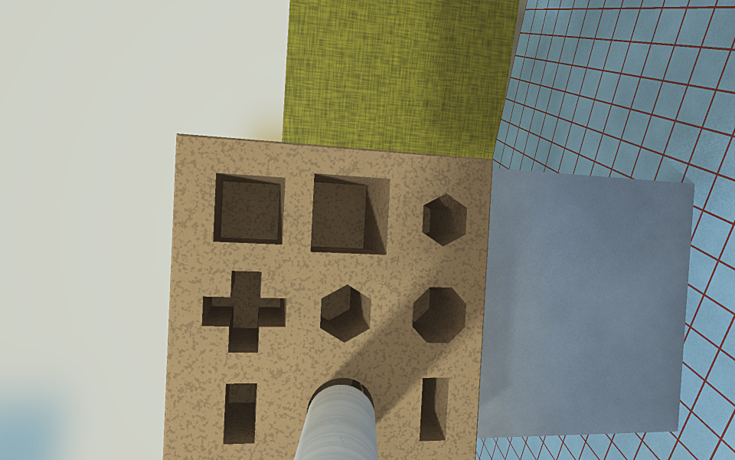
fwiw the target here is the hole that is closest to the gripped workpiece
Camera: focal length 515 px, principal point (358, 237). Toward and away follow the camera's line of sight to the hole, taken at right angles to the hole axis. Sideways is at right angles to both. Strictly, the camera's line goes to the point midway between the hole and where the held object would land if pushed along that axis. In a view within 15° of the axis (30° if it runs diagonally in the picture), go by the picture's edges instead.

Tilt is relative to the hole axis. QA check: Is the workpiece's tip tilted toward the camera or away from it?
The tip is tilted 5° away from the camera.
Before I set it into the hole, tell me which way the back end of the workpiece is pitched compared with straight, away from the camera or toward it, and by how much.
Toward the camera by 5°
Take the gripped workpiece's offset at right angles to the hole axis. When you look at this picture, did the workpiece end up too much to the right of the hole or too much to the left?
left
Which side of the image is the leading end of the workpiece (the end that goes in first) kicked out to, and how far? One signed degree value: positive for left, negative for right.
-10°
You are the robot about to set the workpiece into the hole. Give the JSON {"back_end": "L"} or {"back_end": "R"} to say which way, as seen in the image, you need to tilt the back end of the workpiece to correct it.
{"back_end": "R"}
